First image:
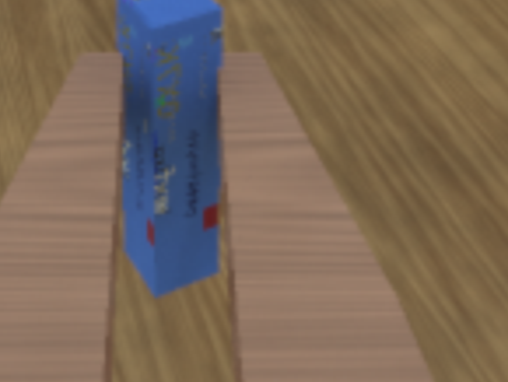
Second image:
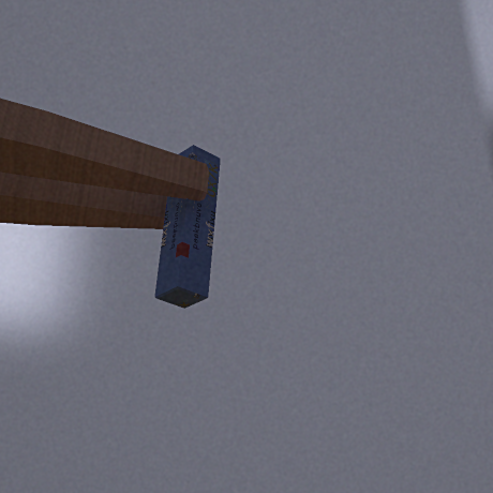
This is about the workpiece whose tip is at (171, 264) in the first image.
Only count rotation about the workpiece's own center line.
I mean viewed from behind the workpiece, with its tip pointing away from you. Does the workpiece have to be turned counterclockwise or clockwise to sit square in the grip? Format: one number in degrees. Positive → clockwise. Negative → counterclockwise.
27
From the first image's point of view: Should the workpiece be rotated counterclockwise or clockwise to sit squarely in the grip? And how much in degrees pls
27 degrees clockwise
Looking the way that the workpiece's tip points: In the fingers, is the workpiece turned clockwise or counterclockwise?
counterclockwise
